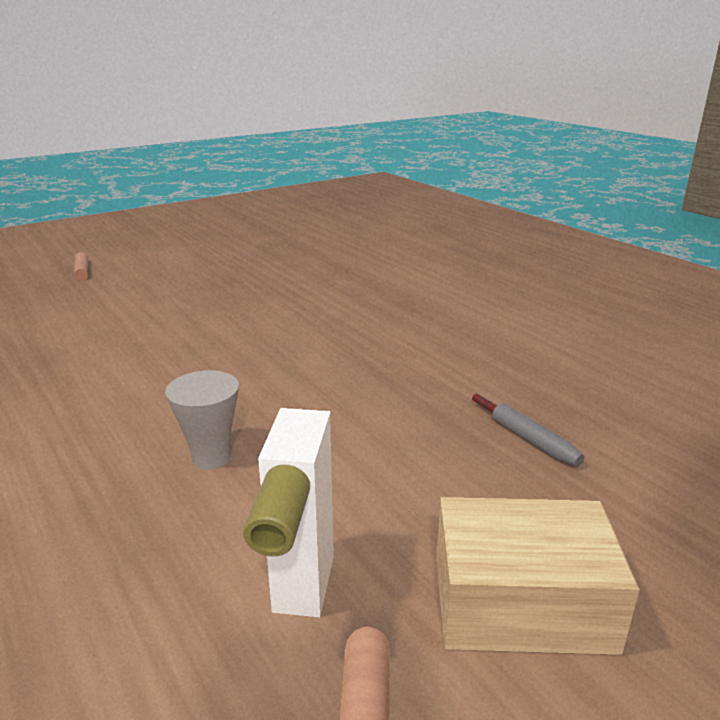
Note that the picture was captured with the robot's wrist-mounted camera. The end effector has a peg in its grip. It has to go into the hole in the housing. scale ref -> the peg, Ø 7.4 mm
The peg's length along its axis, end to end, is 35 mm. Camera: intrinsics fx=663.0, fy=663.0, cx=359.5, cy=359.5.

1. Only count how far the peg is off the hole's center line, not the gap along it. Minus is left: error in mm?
22.5 mm

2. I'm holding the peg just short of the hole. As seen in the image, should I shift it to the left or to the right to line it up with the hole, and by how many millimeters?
To the left, 22.5 mm

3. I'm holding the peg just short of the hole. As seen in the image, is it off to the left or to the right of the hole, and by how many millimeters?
To the right, 22.5 mm

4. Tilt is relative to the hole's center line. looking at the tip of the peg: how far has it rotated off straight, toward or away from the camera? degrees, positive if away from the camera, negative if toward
+2.4°

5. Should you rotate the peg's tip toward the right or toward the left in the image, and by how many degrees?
Toward the right, 4.1°

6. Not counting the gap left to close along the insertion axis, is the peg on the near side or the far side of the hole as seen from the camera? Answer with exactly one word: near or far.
near

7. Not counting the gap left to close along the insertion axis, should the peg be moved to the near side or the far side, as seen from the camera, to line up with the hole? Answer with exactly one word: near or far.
far

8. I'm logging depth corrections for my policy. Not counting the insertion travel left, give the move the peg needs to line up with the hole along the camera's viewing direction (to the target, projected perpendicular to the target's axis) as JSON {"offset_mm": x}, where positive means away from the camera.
{"offset_mm": 8.0}
